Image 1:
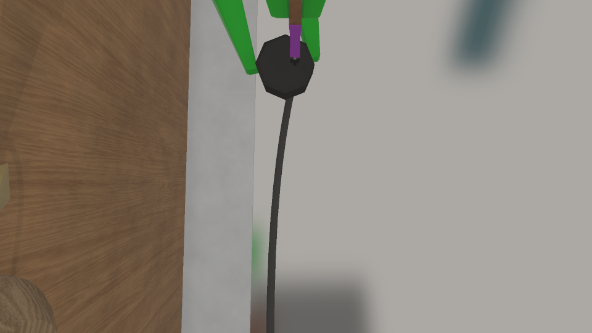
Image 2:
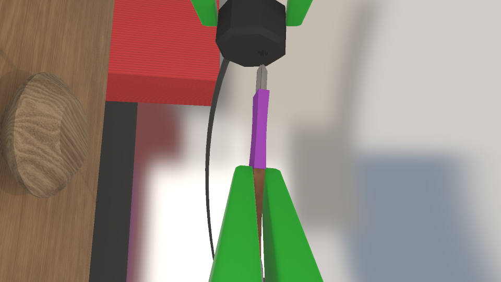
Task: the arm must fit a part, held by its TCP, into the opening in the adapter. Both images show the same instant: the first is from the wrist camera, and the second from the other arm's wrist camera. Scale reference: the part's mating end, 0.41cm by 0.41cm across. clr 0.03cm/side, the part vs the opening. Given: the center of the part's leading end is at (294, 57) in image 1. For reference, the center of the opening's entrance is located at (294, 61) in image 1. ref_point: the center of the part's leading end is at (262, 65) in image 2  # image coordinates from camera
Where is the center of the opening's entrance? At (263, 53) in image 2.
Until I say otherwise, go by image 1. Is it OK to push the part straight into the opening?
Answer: Yes. It's lined up and straight, so guide it straight in.
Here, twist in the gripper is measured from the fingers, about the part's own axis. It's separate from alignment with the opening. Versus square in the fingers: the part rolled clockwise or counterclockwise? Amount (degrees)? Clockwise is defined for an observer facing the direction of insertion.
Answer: Can't tell exactly from this view: probably between 8° clockwise and 20° counterclockwise. A closer look or another angle would help.
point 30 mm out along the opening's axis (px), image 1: (295, 35)
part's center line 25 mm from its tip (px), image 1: (295, 34)
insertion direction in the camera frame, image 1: [-0.01, 0.01, 1.00]
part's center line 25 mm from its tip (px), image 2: (259, 123)
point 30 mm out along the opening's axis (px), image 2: (259, 122)
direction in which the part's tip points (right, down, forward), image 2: [0.06, -0.97, 0.23]
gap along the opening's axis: 5.6 mm
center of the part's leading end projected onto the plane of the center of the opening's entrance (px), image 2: (263, 53)
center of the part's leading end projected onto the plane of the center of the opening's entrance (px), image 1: (294, 61)
